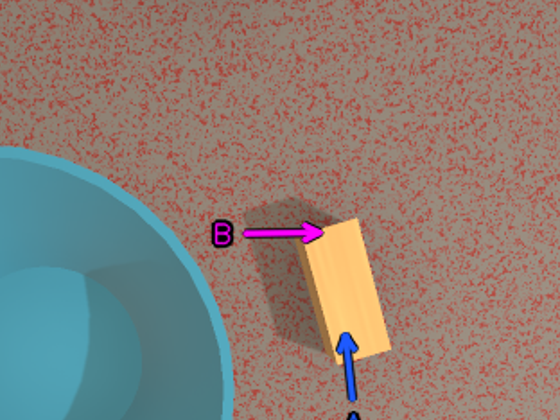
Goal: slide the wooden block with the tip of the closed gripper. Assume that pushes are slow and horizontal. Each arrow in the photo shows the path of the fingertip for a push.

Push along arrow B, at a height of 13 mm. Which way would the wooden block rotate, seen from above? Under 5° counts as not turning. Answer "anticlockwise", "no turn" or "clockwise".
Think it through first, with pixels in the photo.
The push goes from [246, 233] to [319, 232].
In the photo, it goes mostly right.
The center of mass is at [340, 290].
The push's line passes above the center of mass.
Pushing right, above the center of mass, turns it clockwise.
Answer: clockwise
